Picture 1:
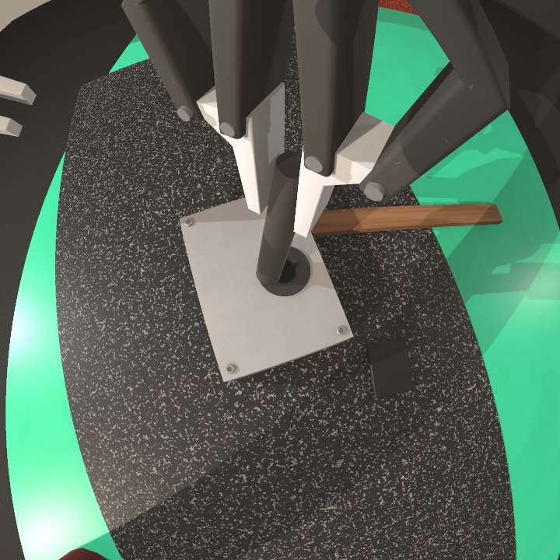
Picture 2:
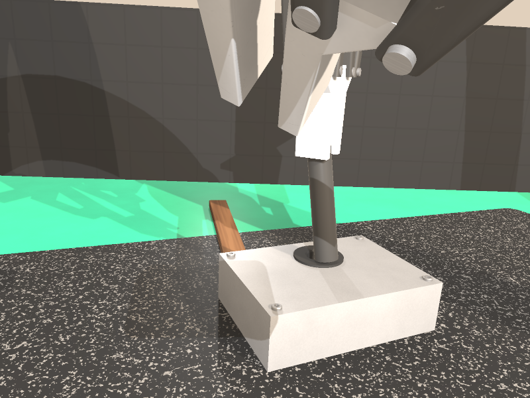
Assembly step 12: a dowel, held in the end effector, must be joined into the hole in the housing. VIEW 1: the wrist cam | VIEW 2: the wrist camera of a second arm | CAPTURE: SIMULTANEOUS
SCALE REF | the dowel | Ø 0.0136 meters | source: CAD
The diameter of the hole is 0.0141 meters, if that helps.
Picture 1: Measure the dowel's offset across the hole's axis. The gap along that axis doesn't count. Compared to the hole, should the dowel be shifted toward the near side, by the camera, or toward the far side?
Toward the far side, 2.5 mm.
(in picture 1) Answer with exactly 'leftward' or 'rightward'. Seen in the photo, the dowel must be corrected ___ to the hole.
rightward
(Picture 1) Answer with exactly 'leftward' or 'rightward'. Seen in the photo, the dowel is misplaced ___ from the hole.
leftward
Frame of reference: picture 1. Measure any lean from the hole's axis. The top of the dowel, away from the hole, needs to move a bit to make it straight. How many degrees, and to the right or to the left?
8° to the left
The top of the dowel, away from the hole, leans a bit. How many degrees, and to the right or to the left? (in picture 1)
8° to the right
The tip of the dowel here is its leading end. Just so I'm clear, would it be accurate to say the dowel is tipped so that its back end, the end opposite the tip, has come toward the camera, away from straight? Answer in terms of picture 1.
No
